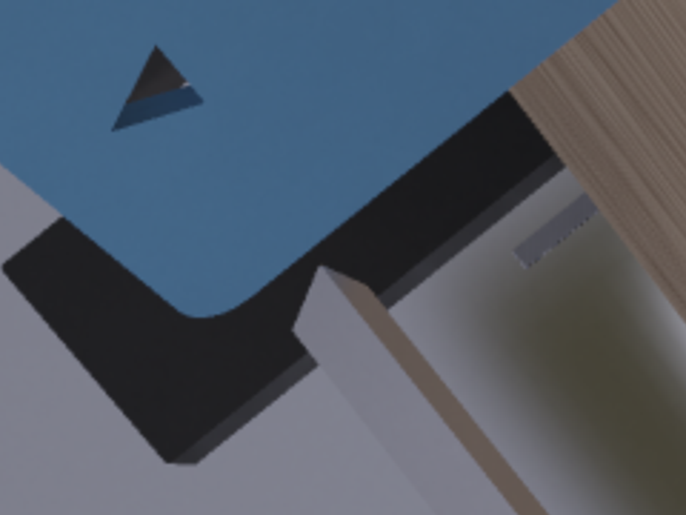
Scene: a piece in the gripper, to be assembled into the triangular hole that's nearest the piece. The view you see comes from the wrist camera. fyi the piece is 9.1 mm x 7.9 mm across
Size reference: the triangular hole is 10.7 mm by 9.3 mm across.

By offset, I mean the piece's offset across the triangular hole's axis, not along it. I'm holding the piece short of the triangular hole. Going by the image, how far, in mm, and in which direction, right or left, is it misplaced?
1.0 mm, right
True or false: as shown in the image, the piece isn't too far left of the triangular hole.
True
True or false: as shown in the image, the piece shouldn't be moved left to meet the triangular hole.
False
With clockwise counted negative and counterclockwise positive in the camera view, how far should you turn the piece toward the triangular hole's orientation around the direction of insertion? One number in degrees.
-14.1°
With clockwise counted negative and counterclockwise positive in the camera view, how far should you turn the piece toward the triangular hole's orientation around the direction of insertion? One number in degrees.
-14.1°
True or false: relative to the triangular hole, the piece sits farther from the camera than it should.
True
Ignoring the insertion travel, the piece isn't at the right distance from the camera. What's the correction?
Bring it closer to the camera.
